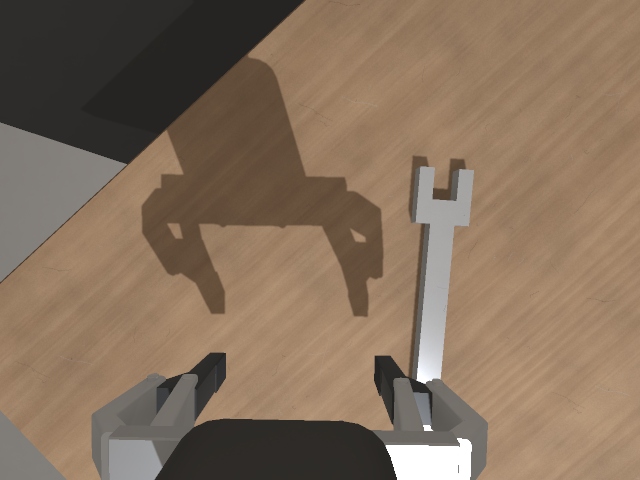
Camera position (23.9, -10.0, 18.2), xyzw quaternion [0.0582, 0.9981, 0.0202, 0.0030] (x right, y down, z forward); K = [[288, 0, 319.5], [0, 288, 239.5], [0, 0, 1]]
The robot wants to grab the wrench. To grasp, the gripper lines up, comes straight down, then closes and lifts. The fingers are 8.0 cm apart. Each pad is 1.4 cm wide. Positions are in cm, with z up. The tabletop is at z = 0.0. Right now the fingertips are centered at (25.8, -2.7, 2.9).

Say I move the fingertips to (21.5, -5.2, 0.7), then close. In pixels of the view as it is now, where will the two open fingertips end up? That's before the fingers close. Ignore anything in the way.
(302, 300) and (433, 302)

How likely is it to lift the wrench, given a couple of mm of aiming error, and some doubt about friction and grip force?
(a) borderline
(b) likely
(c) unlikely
c
